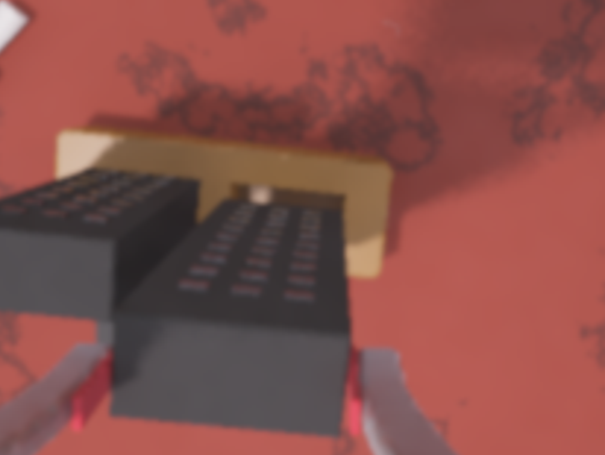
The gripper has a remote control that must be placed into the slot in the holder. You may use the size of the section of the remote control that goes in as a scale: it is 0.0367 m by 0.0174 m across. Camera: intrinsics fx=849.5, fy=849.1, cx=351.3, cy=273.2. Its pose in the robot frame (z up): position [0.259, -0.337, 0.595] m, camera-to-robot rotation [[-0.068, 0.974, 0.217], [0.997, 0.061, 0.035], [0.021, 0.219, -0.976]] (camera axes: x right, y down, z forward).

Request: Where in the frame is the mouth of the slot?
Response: (286, 216)
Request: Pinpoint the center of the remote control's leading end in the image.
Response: (281, 231)
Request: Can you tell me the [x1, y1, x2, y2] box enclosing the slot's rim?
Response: [226, 182, 346, 249]
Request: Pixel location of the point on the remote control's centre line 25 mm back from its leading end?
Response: (275, 247)
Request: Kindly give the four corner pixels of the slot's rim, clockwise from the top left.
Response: (230, 182), (346, 194), (340, 249), (226, 237)
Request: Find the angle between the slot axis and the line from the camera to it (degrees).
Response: 9.3
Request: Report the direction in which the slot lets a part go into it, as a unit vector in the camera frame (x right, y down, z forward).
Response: [-0.02, -0.22, 0.98]
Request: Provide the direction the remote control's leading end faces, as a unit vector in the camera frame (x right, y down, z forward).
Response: [-0.02, -0.22, 0.98]
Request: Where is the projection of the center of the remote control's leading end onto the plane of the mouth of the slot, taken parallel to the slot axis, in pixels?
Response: (284, 222)
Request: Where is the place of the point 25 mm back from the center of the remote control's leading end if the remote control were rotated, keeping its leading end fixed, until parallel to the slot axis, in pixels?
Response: (276, 247)
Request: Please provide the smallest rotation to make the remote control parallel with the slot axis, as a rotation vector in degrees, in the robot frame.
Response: [0, 0, 0]
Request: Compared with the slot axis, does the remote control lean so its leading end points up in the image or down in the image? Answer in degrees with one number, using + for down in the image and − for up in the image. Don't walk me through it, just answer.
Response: 0.0
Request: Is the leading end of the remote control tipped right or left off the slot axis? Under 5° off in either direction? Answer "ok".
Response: ok
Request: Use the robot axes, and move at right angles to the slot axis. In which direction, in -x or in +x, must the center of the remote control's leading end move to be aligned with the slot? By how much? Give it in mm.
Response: 2.0 mm -x
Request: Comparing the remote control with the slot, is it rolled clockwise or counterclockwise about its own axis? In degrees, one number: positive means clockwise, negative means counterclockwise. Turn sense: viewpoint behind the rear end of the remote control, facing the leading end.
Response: 0.0
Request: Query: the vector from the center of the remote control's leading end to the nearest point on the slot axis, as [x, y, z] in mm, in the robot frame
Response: [-2.0, 0.4, 0.0]
